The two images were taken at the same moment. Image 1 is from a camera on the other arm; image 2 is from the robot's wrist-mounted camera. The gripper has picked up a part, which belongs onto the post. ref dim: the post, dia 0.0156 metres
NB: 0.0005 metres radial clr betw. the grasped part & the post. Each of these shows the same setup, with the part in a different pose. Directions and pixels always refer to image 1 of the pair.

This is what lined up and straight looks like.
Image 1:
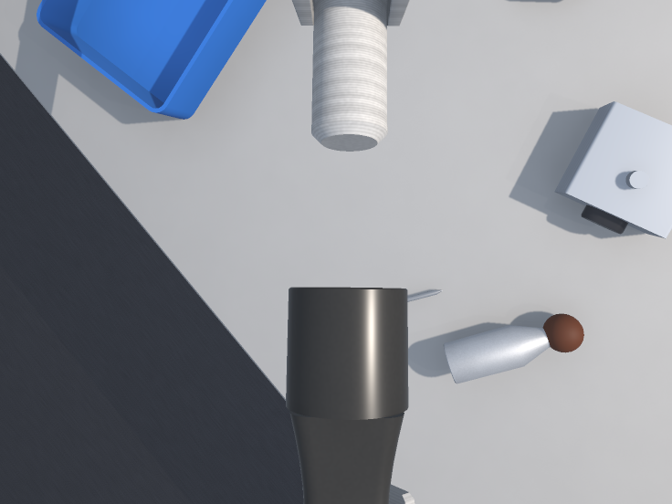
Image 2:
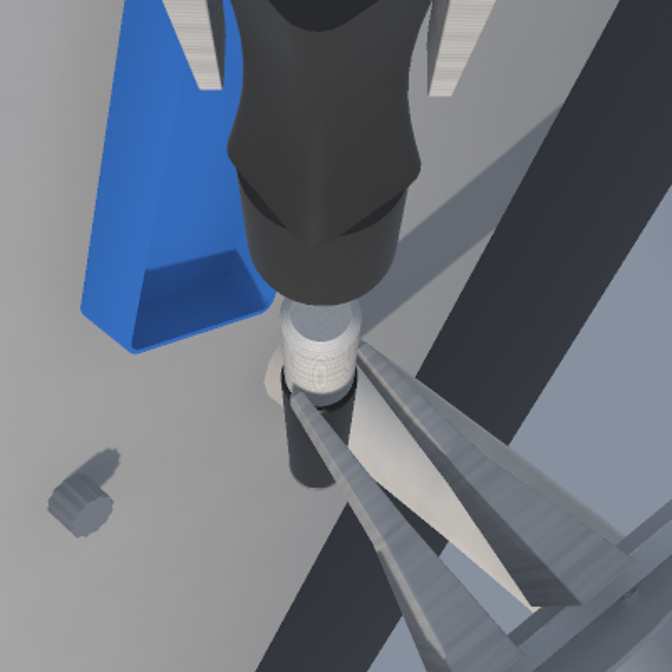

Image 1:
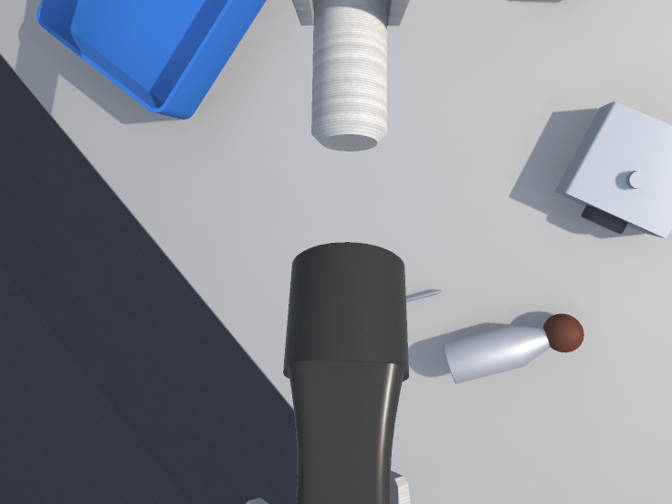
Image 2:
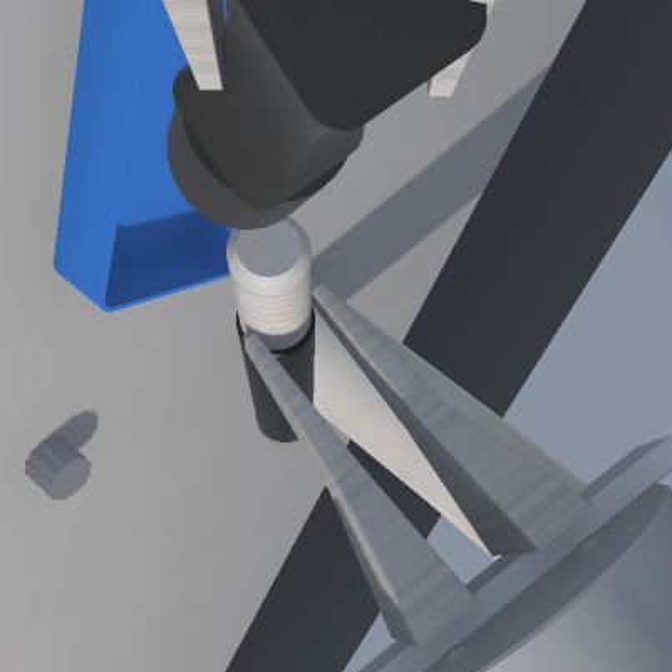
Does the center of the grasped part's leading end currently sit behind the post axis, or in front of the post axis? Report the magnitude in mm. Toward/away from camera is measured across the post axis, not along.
behind, 4.6 mm
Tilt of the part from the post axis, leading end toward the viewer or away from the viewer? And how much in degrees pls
away, 21 degrees
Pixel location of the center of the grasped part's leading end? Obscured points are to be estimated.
(348, 267)
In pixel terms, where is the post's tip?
(349, 143)
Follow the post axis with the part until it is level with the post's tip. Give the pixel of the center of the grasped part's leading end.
(349, 149)

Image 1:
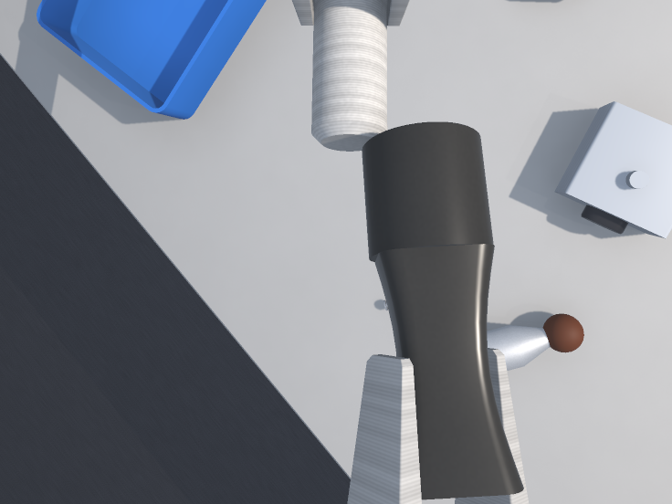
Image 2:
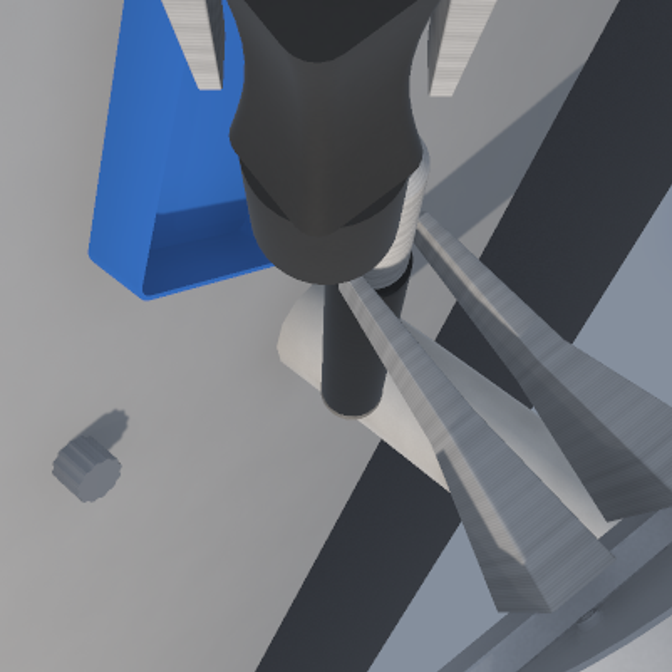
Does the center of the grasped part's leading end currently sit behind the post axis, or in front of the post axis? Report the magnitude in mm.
in front, 1.8 mm
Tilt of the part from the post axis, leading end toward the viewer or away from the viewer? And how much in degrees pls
away, 4 degrees
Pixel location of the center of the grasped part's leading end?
(420, 145)
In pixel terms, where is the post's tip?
(349, 143)
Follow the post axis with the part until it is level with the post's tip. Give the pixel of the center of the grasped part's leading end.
(420, 139)

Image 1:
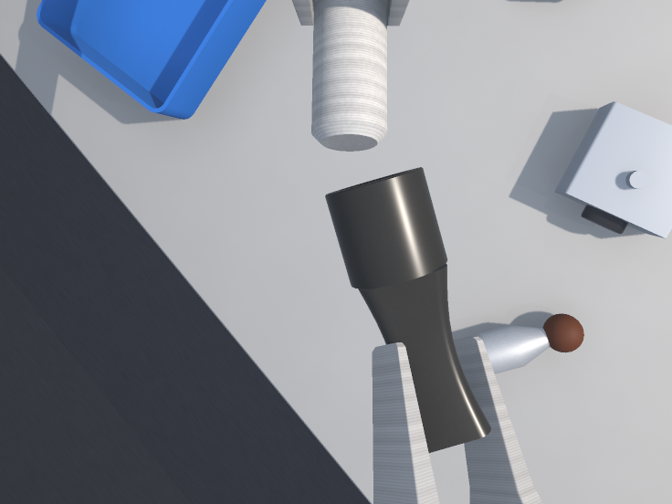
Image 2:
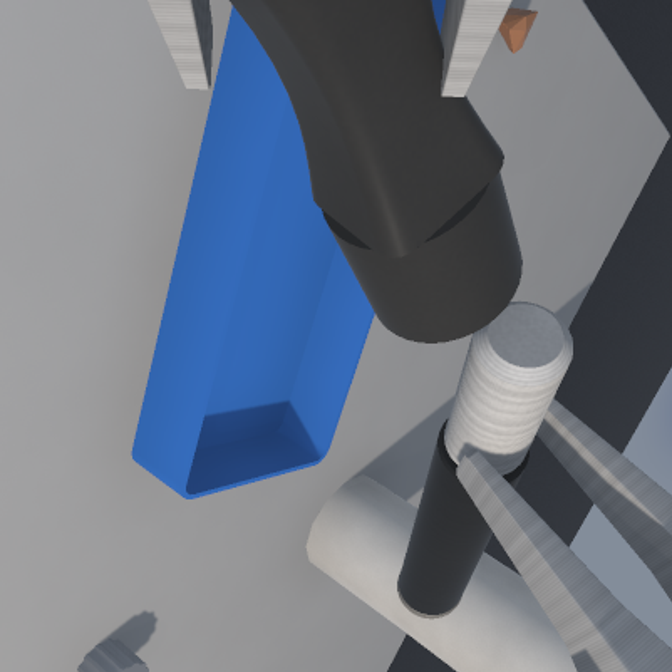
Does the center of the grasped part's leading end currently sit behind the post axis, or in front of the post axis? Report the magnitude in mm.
behind, 13.4 mm
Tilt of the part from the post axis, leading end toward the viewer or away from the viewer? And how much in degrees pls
toward, 14 degrees
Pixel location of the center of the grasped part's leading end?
(373, 180)
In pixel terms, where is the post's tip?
(349, 143)
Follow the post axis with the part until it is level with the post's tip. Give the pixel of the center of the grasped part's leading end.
(373, 160)

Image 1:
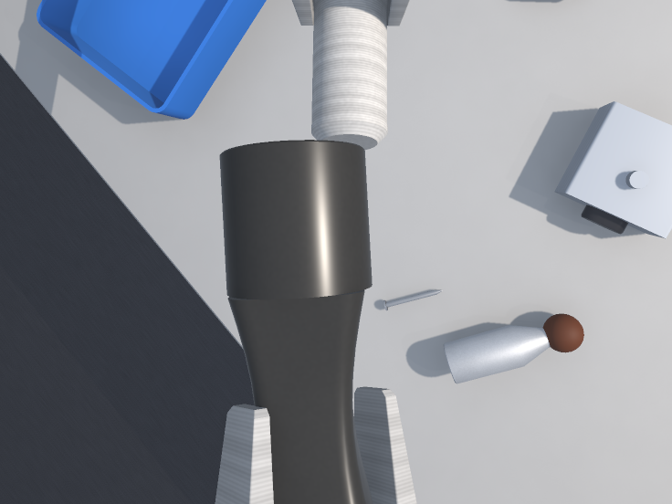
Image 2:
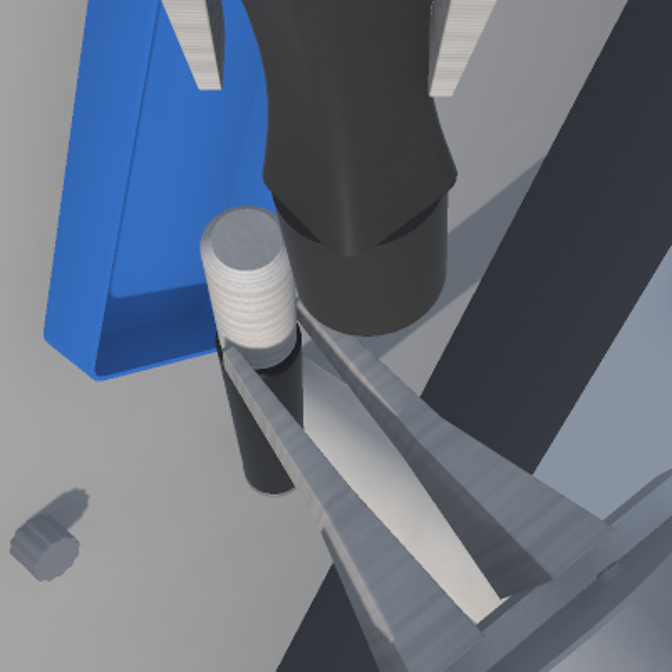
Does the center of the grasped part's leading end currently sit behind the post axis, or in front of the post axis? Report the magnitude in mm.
in front, 19.7 mm
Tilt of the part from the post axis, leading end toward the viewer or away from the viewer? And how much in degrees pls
toward, 7 degrees
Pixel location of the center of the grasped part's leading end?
(293, 153)
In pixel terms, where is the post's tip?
(349, 143)
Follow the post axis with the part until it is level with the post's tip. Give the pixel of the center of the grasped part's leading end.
(294, 105)

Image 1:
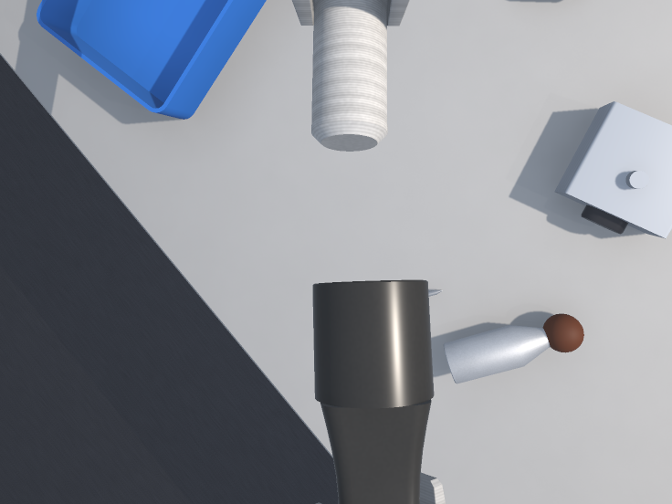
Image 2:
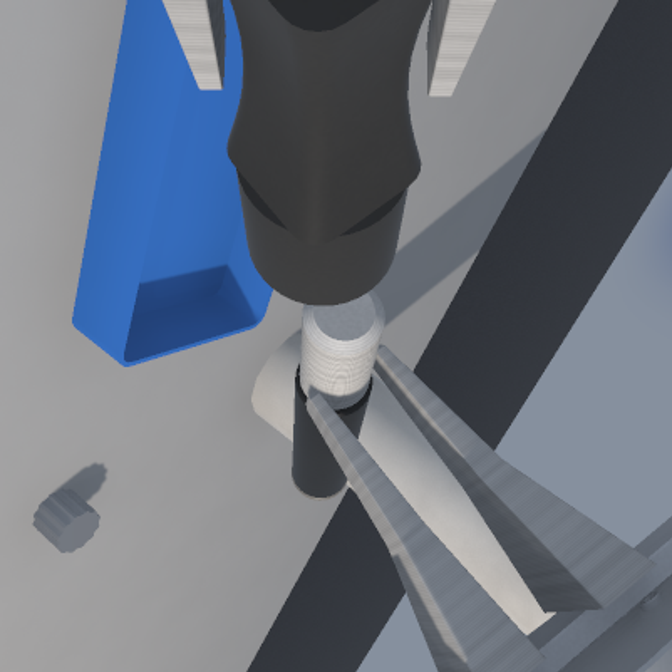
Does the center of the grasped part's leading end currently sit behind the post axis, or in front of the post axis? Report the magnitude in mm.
behind, 3.0 mm
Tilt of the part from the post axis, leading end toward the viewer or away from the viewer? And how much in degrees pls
0 degrees
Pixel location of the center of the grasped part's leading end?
(369, 282)
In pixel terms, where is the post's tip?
(349, 143)
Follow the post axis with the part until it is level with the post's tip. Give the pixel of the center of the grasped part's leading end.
(370, 147)
